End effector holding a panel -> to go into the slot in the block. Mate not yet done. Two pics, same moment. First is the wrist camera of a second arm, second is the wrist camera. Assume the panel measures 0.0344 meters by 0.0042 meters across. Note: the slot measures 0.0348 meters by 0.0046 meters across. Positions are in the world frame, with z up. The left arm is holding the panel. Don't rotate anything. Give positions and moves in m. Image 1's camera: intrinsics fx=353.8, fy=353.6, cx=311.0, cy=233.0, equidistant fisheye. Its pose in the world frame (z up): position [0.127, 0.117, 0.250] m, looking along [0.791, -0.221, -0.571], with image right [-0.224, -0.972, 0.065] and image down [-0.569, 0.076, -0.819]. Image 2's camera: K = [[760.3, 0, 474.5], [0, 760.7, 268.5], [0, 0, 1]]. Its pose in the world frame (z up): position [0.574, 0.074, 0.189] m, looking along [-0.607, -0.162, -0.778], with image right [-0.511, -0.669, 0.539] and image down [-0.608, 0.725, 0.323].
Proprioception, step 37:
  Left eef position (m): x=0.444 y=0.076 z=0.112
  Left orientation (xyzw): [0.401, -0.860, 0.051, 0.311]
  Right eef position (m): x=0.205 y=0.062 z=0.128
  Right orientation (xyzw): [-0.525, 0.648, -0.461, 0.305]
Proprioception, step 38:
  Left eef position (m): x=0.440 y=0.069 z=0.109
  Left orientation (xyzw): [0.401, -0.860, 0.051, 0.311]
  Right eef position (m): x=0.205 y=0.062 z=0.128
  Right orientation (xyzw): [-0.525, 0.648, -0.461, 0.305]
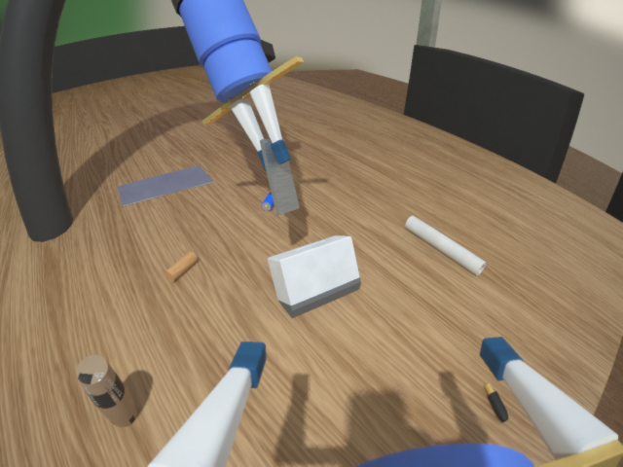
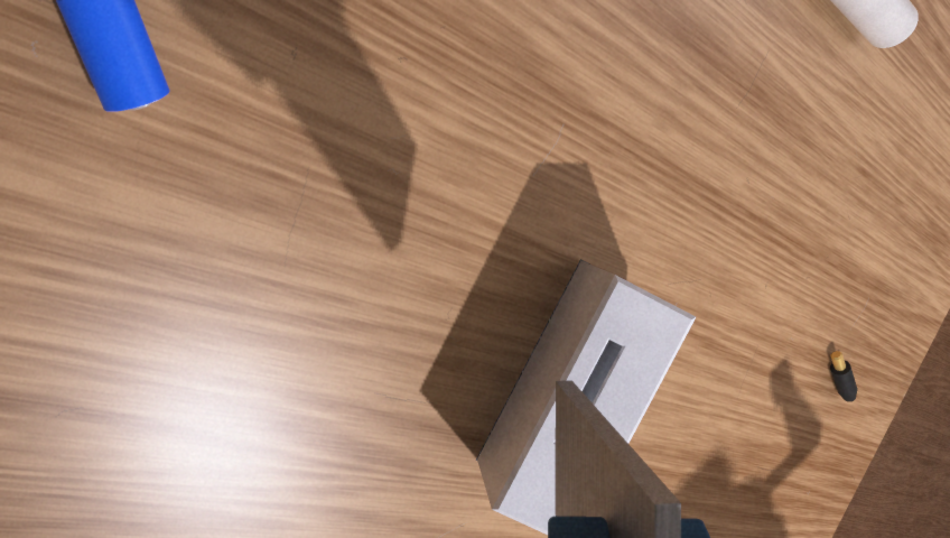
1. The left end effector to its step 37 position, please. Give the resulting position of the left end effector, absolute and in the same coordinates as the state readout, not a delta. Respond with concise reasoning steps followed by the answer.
Now at x=0.440 y=0.069 z=0.109
Move by x=0.004 y=0.007 z=0.003
x: 0.440 + 0.004 = 0.444
y: 0.069 + 0.007 = 0.076
z: 0.109 + 0.003 = 0.112
Answer: x=0.444 y=0.076 z=0.112
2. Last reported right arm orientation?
[-0.525, 0.648, -0.461, 0.305]
